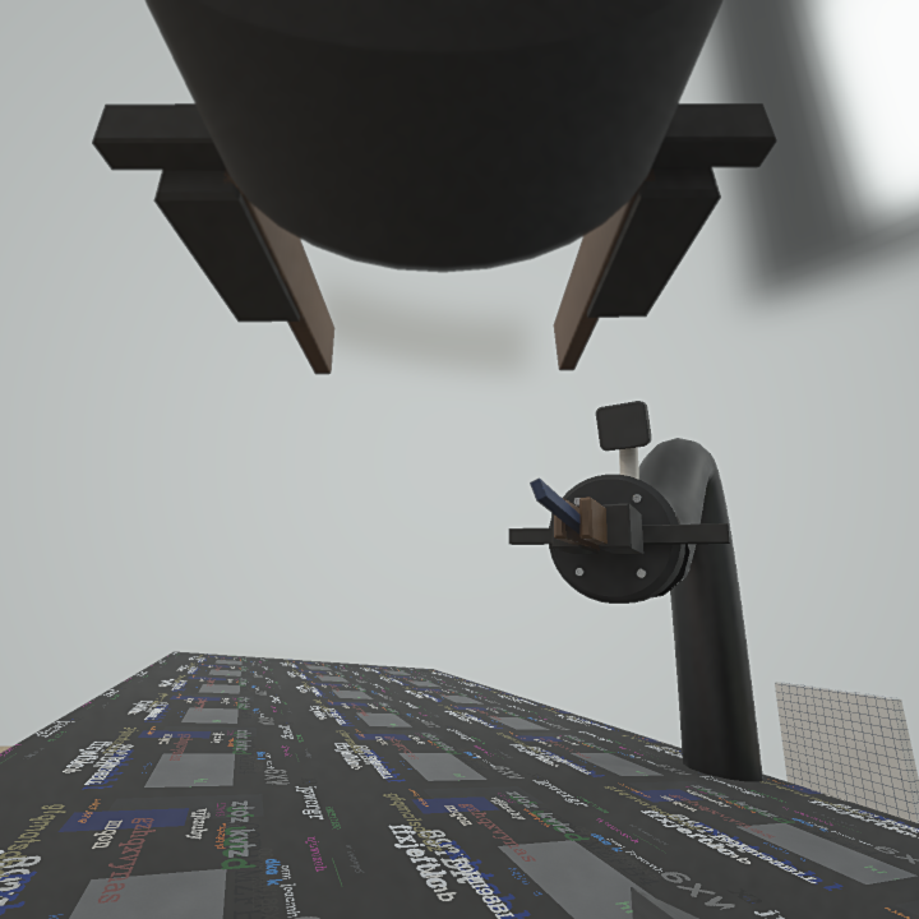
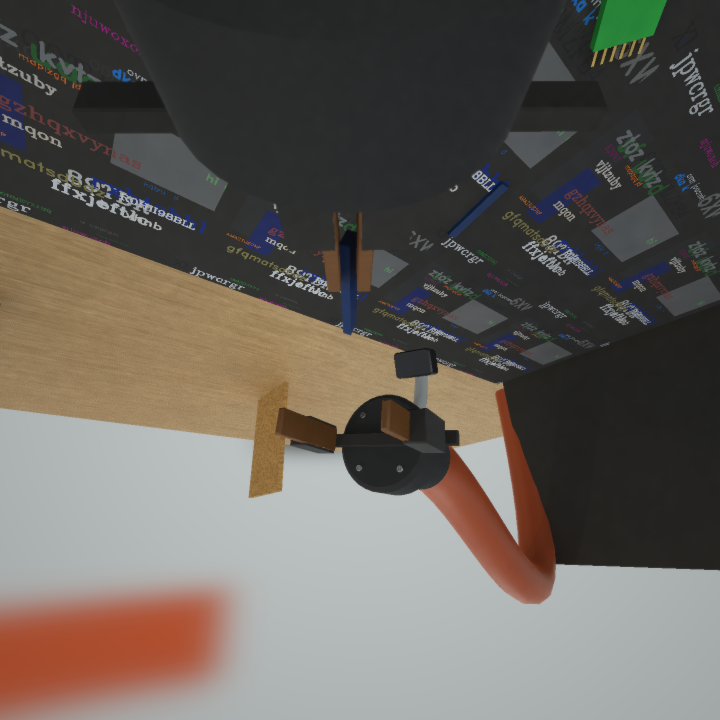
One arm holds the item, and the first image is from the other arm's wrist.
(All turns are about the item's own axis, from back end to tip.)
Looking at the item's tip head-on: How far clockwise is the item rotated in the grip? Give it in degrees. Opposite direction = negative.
-23

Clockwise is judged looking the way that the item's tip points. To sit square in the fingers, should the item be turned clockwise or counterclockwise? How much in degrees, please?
23° counterclockwise

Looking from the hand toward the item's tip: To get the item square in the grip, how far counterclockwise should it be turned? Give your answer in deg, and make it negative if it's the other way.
+23
